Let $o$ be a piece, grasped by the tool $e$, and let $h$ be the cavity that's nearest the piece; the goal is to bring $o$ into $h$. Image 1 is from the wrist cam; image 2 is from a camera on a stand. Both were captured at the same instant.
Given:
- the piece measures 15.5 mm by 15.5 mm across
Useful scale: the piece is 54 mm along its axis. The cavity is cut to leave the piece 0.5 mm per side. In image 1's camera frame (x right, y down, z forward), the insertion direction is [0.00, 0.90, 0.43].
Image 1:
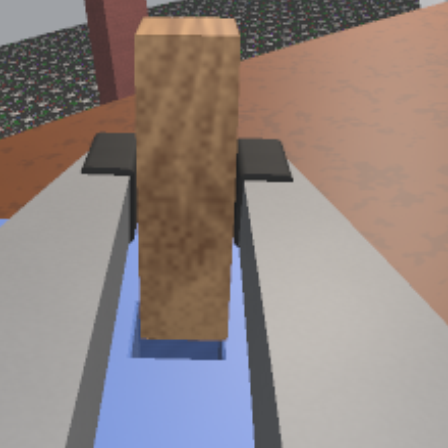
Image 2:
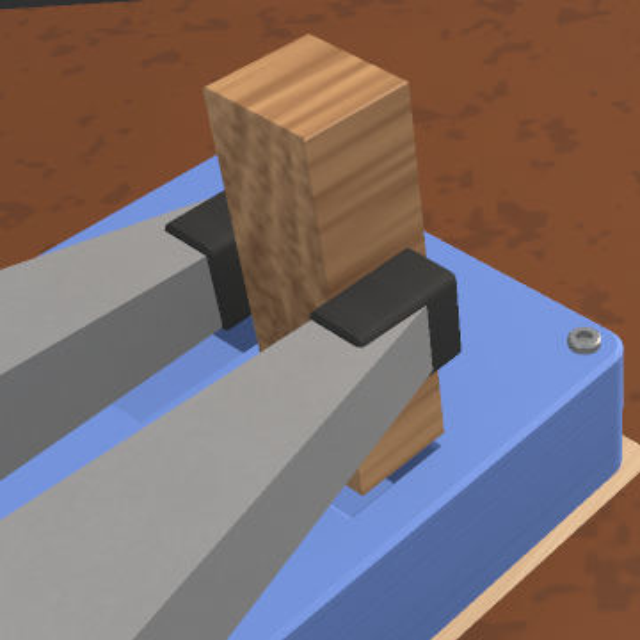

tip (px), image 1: (184, 315)
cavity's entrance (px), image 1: (178, 329)
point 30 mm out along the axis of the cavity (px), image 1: (180, 183)
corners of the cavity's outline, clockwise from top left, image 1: (138, 303), (220, 305), (222, 358), (130, 355)
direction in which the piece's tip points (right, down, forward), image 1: [0.01, 0.91, 0.42]
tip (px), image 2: (362, 439)
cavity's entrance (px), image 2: (350, 452)
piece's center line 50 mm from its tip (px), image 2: (311, 114)
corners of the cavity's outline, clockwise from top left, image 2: (263, 458), (350, 394), (436, 446), (350, 514)
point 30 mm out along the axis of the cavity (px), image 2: (318, 278)
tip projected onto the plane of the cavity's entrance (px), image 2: (364, 450)
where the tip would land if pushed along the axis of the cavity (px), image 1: (184, 325)
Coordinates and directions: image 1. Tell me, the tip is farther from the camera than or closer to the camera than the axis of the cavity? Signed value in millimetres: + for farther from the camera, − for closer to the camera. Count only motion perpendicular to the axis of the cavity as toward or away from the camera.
1
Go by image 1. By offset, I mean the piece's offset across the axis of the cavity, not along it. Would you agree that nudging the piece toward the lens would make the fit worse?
No
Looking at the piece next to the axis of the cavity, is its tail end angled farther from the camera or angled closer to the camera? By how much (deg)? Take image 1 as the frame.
farther, 1°
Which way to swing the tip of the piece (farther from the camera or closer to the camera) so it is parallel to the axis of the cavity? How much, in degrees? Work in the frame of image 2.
farther, 1°
